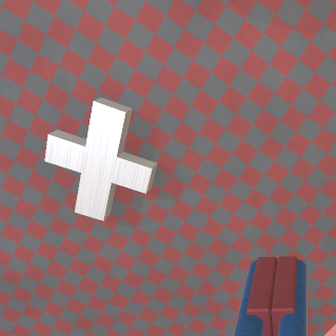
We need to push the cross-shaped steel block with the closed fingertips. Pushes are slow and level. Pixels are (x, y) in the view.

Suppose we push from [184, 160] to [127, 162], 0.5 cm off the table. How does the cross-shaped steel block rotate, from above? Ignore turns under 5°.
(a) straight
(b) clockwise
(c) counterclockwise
b
